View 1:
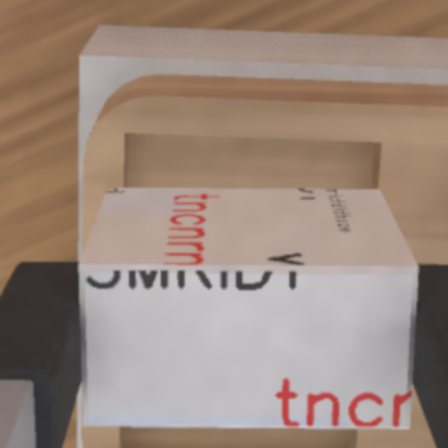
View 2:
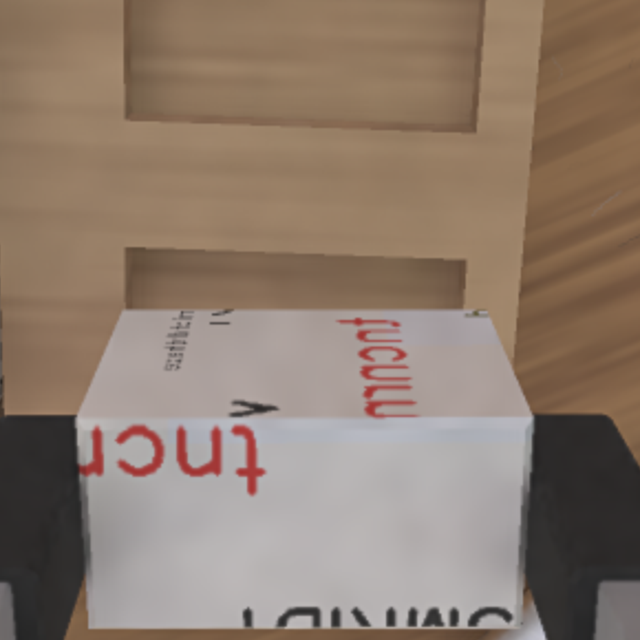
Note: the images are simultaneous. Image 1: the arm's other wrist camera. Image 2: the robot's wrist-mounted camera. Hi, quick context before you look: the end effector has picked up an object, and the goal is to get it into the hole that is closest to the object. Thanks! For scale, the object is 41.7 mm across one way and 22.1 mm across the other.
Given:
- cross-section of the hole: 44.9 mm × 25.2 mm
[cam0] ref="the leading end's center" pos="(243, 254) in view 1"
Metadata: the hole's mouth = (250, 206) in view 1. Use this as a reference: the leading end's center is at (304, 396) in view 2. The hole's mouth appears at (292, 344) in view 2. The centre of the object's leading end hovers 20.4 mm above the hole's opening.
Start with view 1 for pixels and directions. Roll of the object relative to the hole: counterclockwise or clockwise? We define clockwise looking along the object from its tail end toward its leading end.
Counterclockwise

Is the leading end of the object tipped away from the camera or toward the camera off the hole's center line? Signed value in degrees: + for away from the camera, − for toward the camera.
1.4

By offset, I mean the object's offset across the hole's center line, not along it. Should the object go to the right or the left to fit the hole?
It should go to the right.

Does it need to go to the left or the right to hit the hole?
right

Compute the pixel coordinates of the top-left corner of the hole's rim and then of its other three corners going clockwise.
(124, 132), (382, 142), (370, 276), (122, 267)

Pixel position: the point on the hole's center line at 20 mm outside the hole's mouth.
(254, 250)

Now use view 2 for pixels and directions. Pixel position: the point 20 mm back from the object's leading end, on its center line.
(304, 471)

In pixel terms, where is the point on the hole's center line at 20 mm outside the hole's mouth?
(289, 399)

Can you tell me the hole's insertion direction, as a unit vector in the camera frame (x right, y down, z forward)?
[0.01, -0.28, 0.96]

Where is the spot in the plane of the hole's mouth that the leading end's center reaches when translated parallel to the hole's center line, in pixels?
(306, 340)

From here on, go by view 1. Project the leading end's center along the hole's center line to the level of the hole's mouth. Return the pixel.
(239, 208)

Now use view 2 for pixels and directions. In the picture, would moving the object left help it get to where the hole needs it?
Yes

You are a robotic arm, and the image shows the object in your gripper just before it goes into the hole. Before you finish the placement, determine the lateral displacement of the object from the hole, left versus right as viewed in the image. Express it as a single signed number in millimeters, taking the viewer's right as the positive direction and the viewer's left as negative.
+2 mm
